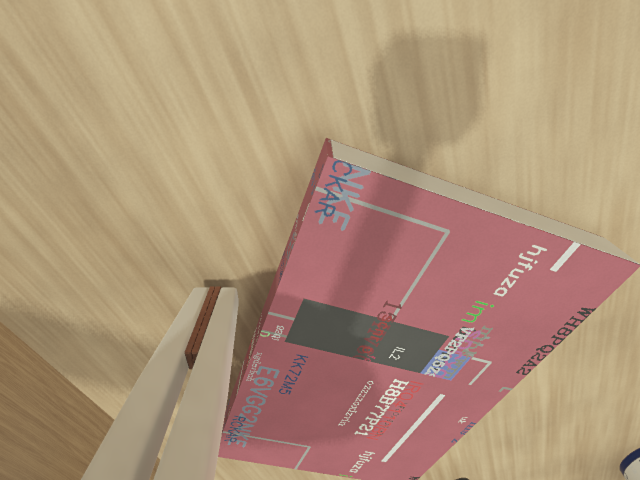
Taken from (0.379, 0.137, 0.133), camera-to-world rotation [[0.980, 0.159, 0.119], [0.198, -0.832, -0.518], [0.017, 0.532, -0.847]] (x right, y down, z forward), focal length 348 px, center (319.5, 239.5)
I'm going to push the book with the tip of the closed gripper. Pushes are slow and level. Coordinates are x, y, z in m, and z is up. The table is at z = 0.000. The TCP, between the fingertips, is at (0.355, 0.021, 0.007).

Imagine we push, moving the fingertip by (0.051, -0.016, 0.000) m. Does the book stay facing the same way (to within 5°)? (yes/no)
yes
